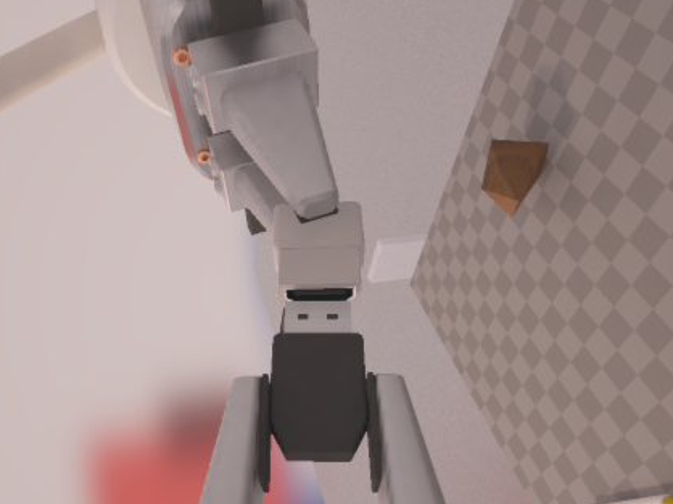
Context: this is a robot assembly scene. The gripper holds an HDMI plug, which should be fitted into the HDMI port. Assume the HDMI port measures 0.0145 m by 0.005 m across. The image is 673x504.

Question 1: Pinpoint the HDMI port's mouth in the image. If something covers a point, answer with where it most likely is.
(319, 295)
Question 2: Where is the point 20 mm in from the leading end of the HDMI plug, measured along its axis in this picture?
(318, 389)
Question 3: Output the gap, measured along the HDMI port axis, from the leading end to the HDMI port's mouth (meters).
0.0016
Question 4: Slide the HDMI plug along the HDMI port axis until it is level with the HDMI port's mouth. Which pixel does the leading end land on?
(317, 300)
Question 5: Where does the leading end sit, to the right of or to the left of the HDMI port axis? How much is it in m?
0.0005 m left
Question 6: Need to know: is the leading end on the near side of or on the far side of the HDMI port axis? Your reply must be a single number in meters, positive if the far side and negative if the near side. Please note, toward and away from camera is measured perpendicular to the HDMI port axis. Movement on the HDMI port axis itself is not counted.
+0.0017
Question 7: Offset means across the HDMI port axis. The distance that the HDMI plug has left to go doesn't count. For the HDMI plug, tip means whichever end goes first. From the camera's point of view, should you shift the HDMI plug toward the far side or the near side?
The near side
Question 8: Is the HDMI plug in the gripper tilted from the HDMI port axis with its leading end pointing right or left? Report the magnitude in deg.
1° right
